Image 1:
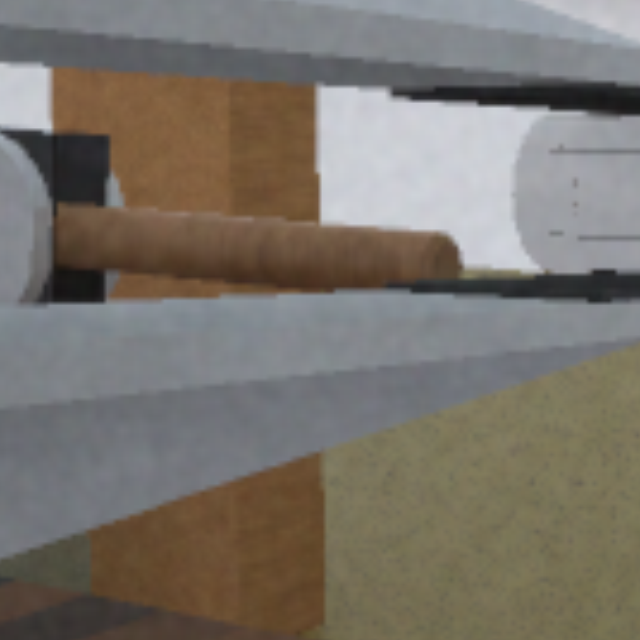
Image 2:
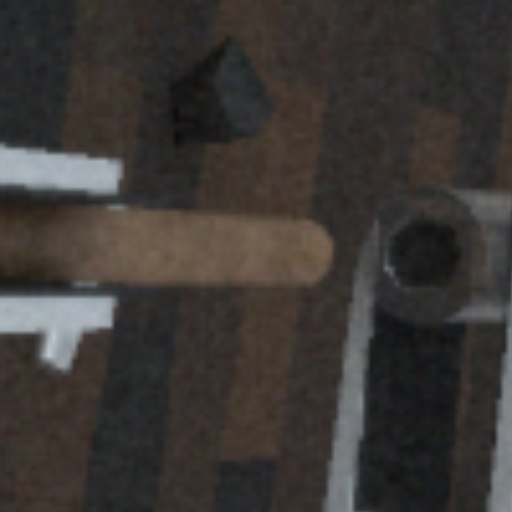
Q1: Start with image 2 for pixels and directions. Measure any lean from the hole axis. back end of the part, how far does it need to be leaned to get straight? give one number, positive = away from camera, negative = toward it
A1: +3°
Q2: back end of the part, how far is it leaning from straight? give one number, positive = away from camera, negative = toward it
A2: -3°
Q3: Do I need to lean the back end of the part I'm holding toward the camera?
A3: No.
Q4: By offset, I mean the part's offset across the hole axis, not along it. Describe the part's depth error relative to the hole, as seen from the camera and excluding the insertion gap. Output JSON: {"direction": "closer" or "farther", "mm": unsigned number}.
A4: {"direction": "farther", "mm": 6.7}
